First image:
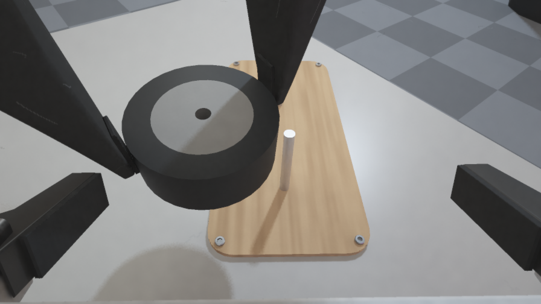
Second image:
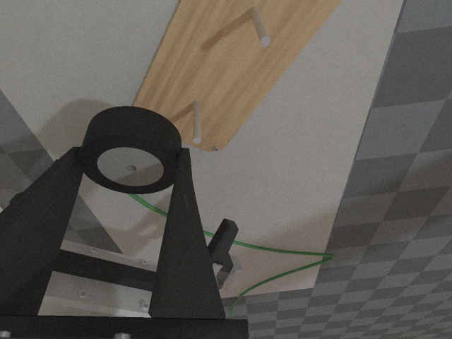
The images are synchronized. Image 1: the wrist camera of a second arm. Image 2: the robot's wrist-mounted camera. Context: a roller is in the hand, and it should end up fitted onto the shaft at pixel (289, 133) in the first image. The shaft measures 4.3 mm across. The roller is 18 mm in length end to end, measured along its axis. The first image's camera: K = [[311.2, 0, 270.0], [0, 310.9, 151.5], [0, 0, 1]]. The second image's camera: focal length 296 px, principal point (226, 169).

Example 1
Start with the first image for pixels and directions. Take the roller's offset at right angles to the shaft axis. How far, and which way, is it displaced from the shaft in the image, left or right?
29.0 mm left

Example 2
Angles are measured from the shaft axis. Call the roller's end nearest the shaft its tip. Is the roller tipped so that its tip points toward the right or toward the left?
Its tip points toward the left.

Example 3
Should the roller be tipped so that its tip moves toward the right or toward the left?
Its tip should move toward the right.

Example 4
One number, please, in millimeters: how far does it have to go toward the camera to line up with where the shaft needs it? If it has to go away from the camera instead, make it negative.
-10.3 mm

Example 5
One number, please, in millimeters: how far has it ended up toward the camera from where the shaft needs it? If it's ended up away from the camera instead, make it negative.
+10.3 mm

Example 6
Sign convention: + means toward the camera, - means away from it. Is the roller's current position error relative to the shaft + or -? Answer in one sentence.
The error is +.

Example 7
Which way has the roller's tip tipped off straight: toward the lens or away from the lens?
Away from the lens, by 6.3°.

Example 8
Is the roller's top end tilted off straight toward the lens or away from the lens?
Toward the lens, 6.3 degrees.

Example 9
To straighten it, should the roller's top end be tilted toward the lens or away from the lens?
Away from the lens, 6.3 degrees.
